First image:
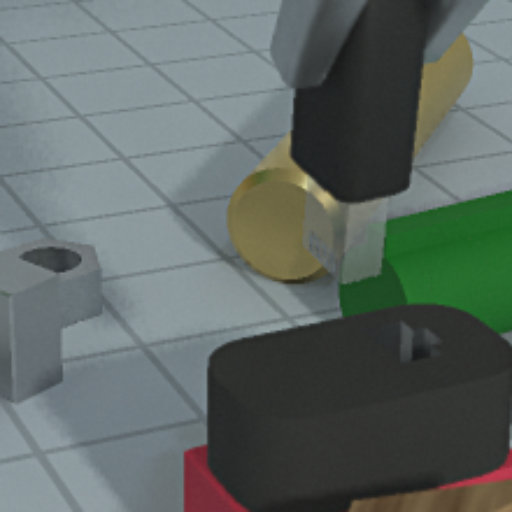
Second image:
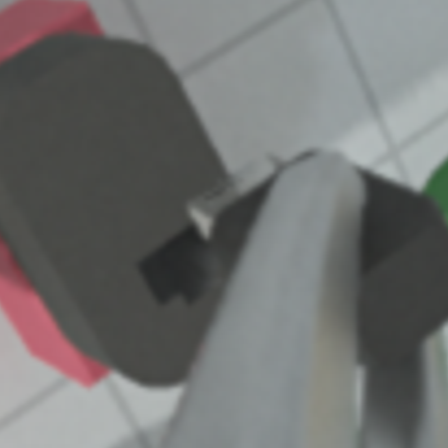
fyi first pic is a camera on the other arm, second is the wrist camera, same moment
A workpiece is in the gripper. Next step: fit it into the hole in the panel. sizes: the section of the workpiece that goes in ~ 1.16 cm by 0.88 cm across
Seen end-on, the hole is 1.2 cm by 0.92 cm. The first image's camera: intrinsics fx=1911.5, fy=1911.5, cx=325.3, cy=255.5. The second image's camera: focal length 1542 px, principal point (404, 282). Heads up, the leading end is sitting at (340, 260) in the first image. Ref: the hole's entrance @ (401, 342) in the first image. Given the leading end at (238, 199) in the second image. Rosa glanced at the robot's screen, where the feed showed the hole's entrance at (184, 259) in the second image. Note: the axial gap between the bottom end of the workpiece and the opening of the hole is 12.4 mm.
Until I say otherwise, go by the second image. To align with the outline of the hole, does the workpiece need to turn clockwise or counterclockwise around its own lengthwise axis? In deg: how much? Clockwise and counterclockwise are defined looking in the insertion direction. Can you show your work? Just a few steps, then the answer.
Across its leading end, its midline runs from (199, 226) to (276, 172)
Matched to the hole, that would run from (198, 224) to (277, 174)
So it's rolled about 3° counterclockwise
Final answer: clockwise, 3°
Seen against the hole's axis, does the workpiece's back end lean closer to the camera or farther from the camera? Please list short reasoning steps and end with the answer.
If it were straight, the workpiece would be seen about 30° from end-on
It's seen about 24° from end-on
Its back end leans 30 - 24 = 6° closer to the camera, so its leading end points farther from the camera
Final answer: closer
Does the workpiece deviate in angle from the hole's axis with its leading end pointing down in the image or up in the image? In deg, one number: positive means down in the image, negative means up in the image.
-5
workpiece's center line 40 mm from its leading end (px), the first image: (363, 13)
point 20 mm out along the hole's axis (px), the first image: (408, 219)
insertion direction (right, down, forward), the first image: [-0.03, 0.91, 0.41]
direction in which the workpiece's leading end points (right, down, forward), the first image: [-0.07, 0.84, 0.53]
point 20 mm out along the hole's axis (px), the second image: (260, 288)
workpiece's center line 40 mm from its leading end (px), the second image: (383, 278)
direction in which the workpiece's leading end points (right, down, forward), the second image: [-0.45, -0.24, 0.86]
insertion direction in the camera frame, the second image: [-0.57, -0.18, 0.80]
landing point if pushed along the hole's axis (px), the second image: (191, 185)
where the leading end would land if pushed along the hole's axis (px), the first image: (338, 336)
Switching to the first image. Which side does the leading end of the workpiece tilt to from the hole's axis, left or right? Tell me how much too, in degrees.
left, 3°
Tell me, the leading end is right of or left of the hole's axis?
left
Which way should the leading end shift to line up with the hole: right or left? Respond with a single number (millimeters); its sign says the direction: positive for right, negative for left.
9.5
